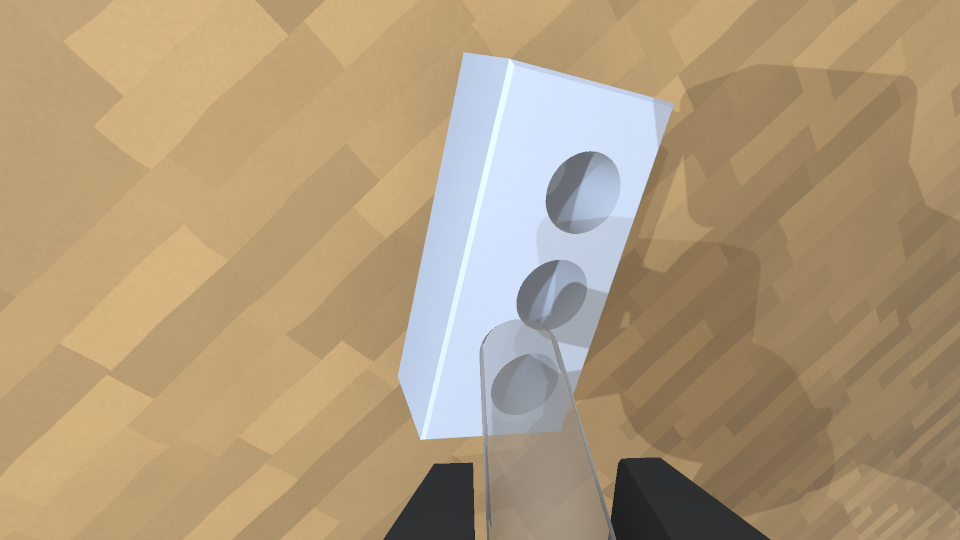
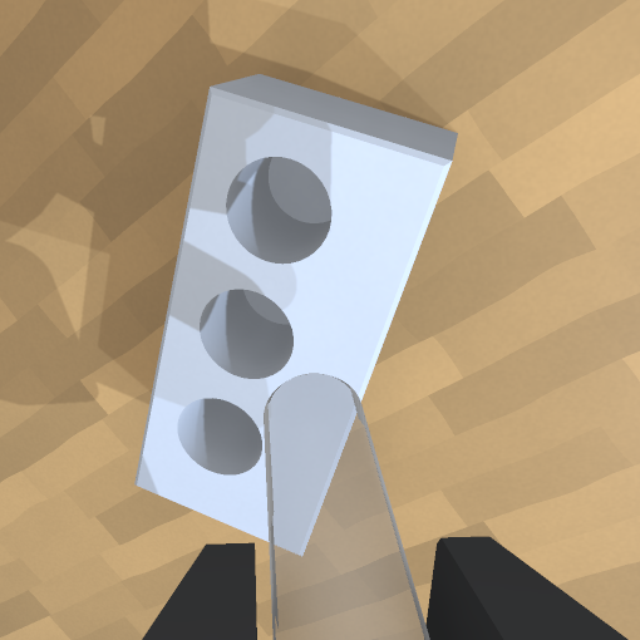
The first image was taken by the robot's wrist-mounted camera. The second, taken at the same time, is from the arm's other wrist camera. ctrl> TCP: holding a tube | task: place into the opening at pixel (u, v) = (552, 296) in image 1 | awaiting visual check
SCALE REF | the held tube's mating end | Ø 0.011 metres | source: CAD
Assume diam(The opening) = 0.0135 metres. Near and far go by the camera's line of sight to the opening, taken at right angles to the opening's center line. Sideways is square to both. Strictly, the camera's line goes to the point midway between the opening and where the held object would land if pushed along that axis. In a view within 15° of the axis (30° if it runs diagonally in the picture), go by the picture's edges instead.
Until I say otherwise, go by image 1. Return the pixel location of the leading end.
(518, 350)
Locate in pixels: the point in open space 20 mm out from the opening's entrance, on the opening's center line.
(619, 360)
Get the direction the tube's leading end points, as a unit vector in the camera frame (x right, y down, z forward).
[-0.02, -0.42, 0.91]
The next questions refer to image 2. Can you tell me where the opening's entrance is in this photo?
(245, 335)
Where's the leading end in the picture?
(312, 411)
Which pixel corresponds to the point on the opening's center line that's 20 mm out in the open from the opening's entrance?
(186, 414)
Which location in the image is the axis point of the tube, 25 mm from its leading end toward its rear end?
(342, 597)
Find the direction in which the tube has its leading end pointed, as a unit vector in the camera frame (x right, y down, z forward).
[-0.02, -0.42, 0.91]
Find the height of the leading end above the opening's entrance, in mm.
14.0 mm
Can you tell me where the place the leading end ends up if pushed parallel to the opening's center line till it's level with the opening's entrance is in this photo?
(336, 354)
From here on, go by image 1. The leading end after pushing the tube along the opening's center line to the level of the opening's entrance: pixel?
(483, 304)
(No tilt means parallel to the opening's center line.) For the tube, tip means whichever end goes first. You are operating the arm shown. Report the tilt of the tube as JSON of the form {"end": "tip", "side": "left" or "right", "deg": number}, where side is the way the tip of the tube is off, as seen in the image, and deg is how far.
{"end": "tip", "side": "right", "deg": 14}
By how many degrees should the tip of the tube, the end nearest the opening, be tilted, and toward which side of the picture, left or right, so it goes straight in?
14° to the left
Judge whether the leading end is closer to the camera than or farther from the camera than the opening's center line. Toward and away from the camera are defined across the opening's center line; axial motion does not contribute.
closer
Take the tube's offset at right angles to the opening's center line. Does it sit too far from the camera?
No.
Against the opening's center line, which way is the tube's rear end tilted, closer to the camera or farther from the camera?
closer
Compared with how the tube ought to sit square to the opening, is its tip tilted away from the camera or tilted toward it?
Away from the camera
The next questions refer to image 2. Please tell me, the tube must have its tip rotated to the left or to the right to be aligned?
To the right.
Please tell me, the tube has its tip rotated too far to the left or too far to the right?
Too far to the left.
